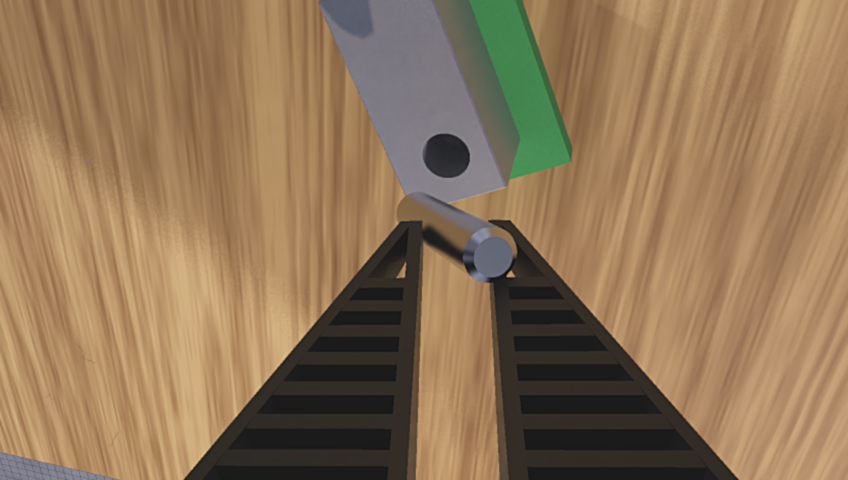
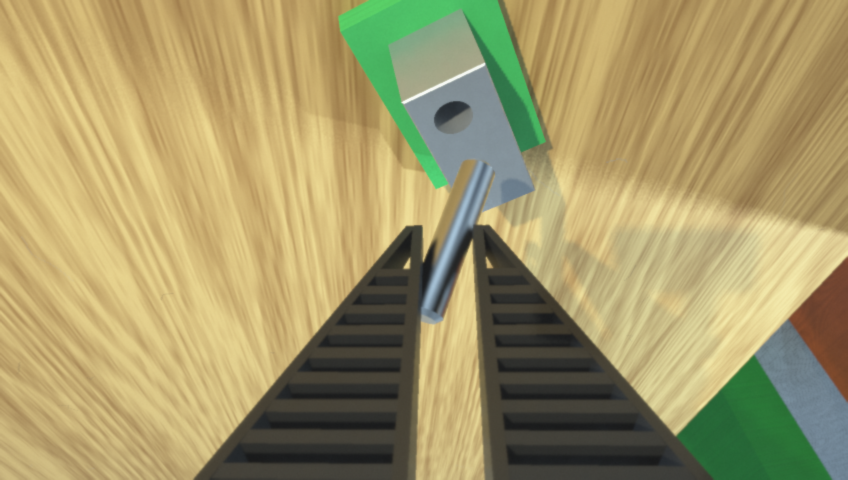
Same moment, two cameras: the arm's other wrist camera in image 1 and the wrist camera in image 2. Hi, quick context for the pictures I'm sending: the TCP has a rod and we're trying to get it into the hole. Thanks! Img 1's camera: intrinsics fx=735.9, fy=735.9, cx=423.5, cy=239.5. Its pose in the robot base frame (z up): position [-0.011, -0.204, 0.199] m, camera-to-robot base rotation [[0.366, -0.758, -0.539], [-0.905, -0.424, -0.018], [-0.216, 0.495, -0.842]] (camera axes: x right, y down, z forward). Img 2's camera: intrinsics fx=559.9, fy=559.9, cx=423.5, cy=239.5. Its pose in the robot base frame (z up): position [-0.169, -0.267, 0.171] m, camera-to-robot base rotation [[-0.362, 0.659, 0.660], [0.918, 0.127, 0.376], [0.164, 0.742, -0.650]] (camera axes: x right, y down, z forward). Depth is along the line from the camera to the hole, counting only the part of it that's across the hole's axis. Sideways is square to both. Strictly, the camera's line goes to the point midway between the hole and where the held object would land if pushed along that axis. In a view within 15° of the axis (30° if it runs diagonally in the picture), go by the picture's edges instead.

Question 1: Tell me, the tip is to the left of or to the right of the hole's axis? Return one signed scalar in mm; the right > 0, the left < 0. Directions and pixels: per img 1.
-0.7
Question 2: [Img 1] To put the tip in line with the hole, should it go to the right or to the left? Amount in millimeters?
Right, 0.7 mm
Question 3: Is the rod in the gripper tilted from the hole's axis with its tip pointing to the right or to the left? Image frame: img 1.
Left
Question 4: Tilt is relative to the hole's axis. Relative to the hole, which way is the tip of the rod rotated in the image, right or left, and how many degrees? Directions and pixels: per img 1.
Left, 19 degrees
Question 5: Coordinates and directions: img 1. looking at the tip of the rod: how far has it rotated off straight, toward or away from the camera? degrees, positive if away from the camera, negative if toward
+30°
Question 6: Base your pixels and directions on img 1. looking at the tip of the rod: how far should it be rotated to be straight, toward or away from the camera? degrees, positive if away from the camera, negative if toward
-30°
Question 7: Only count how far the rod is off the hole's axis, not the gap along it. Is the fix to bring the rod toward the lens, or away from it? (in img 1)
Toward the lens, 3.0 mm.
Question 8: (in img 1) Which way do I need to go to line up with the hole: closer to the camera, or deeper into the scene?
Closer to the camera.
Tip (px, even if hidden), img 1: (415, 212)
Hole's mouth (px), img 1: (446, 156)
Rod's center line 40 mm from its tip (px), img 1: (487, 253)
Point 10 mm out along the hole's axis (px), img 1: (437, 173)
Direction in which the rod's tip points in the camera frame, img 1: [-0.30, -0.20, 0.93]
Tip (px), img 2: (479, 165)
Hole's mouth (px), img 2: (453, 117)
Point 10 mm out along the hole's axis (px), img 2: (460, 139)
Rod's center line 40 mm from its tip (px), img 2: (426, 307)
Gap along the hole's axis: 24.3 mm
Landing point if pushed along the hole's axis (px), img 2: (460, 109)
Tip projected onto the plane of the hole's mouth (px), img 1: (438, 165)
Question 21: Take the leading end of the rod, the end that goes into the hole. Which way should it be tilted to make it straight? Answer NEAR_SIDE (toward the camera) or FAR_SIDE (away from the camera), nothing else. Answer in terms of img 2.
FAR_SIDE
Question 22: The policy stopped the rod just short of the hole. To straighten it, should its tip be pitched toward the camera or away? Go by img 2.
Its tip should be pitched away from the camera.
